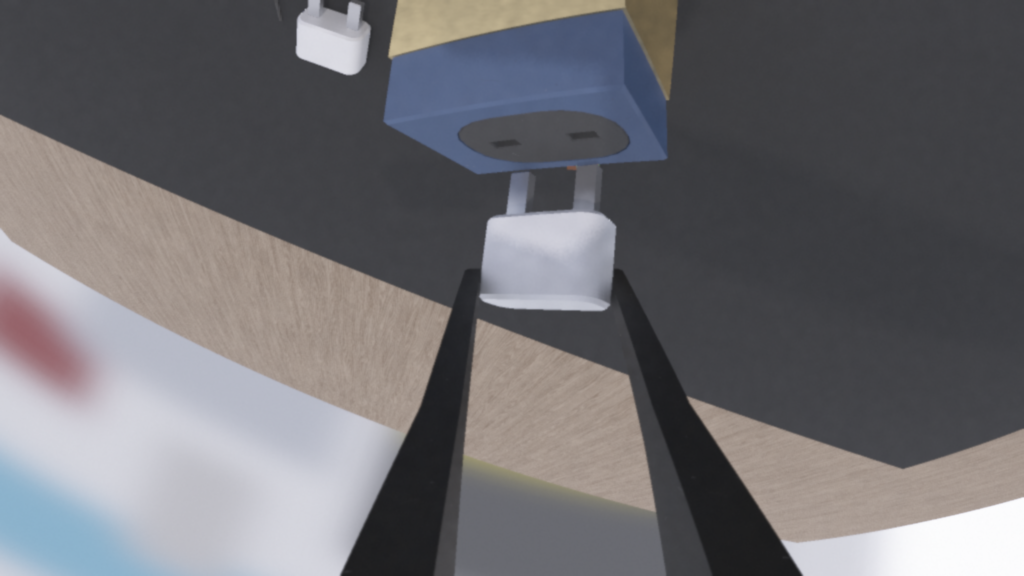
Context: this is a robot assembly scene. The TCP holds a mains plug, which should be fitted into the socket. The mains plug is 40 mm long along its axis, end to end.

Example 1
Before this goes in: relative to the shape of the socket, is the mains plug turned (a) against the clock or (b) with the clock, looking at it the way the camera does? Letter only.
a

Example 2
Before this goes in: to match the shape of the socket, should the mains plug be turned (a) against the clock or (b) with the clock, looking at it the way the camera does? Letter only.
b

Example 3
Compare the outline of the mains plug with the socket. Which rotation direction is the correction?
Clockwise

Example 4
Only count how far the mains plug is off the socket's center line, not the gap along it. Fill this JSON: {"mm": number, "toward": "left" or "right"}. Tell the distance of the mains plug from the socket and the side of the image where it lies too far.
{"mm": 4, "toward": "right"}

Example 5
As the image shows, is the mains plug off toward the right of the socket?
Yes

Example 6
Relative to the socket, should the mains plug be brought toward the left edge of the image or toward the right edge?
It should be brought toward the left edge.

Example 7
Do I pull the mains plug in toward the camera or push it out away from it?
Pull it in toward the camera, 20 mm.

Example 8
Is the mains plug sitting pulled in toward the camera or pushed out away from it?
Pushed out away from the camera, 20 mm.

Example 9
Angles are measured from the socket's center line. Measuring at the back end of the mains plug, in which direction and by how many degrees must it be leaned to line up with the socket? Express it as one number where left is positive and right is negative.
-3°

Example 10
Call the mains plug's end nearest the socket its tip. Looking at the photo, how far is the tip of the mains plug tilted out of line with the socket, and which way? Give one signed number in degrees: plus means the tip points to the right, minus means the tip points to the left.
3°

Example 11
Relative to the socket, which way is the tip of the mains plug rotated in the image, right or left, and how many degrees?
Right, 3 degrees

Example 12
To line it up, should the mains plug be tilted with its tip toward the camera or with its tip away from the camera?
Tilt it 5° with its tip toward the camera.

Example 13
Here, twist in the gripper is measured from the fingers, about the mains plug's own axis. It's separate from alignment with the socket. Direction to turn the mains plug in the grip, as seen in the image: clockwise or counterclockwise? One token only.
clockwise
